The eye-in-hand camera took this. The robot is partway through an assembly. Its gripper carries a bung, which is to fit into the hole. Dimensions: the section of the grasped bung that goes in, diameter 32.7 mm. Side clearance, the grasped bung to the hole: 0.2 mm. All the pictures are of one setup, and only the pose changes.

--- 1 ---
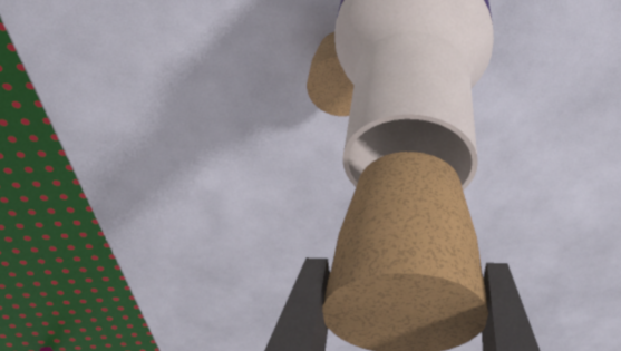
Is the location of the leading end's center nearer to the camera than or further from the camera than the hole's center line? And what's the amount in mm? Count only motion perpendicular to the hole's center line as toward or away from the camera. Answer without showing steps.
0.0 mm
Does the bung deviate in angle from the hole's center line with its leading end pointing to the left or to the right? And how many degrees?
0°
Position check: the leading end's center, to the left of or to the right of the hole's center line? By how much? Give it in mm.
0.0 mm

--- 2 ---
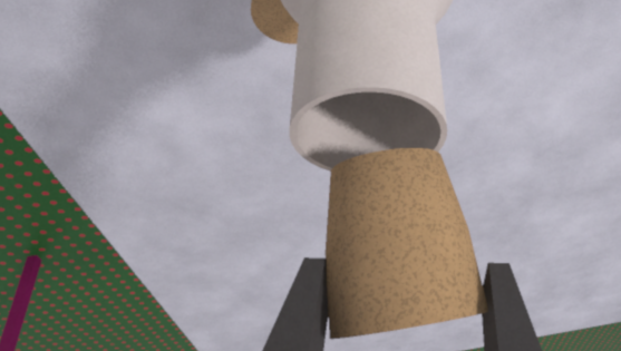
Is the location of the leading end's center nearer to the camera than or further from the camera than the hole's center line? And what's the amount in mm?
Further, 5.9 mm
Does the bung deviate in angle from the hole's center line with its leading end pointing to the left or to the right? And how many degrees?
Left, 7°
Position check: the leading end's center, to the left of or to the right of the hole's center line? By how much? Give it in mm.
Right, 3.9 mm

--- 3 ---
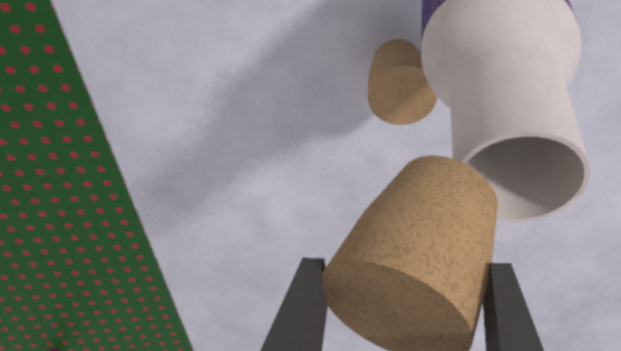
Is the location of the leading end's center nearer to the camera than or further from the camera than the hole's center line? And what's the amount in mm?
Nearer, 5.2 mm
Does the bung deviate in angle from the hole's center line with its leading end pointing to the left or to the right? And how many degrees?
Right, 20°
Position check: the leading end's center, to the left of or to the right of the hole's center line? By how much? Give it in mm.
Left, 19.5 mm

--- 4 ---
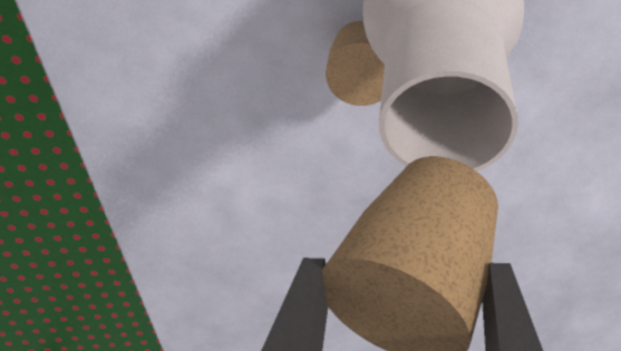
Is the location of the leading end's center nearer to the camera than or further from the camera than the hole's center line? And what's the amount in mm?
Further, 11.3 mm
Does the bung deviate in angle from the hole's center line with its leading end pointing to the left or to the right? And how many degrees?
Right, 21°
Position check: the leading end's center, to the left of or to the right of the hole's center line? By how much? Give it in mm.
Left, 0.7 mm

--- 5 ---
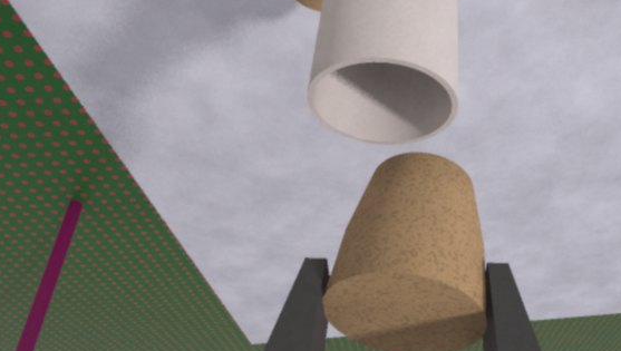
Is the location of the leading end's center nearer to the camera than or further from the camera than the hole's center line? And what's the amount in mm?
Further, 17.9 mm
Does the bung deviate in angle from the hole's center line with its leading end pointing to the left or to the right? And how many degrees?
Right, 6°
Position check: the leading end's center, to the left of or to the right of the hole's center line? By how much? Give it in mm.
Right, 10.8 mm

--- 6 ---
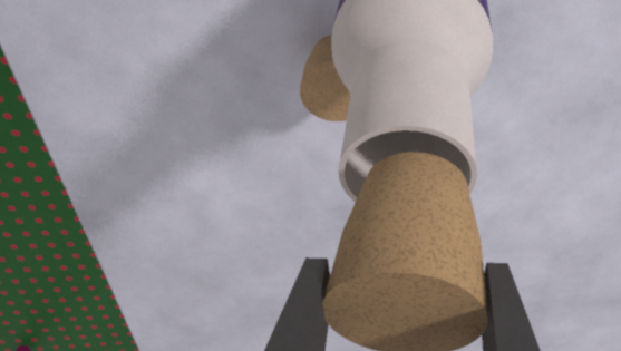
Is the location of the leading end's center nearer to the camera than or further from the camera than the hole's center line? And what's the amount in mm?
Further, 0.3 mm
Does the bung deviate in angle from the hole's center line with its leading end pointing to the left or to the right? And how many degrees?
Right, 3°
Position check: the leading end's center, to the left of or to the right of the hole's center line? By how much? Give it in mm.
Right, 2.4 mm

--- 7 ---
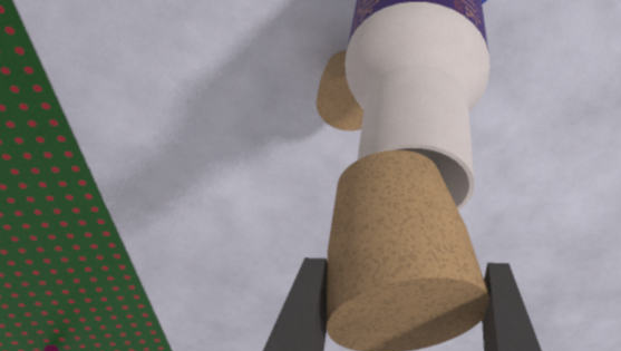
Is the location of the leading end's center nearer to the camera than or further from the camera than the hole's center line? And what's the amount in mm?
Nearer, 19.3 mm
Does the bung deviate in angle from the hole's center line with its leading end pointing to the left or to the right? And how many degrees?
Left, 10°
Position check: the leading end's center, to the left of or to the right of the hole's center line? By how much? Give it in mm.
Left, 7.0 mm

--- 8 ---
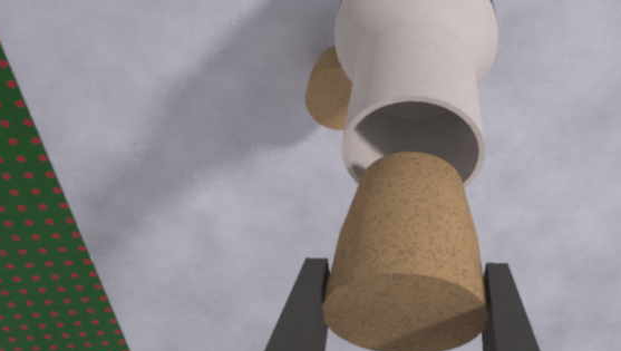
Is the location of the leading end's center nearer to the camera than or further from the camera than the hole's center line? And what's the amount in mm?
Further, 8.4 mm
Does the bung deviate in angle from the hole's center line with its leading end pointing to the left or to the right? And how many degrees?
Right, 1°
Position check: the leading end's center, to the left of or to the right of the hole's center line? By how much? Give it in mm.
Left, 0.2 mm
